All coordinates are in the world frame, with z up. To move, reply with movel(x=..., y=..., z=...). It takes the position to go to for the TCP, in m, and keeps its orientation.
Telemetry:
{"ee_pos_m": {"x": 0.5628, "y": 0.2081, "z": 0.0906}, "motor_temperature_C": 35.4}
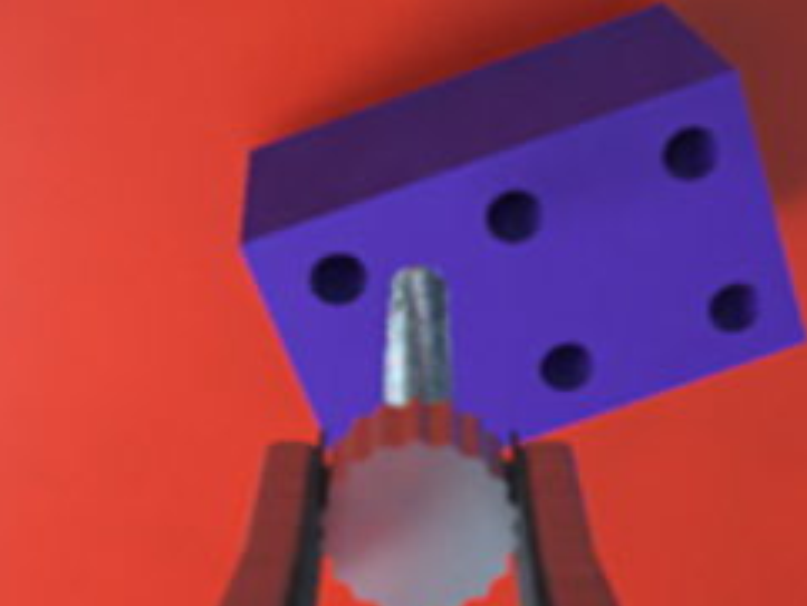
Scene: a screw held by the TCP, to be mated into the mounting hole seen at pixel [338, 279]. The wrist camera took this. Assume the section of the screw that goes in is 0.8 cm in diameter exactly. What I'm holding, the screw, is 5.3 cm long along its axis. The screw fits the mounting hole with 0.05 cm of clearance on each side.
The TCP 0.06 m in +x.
movel(x=0.6228, y=0.2081, z=0.0906)
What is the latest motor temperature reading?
35.4 C
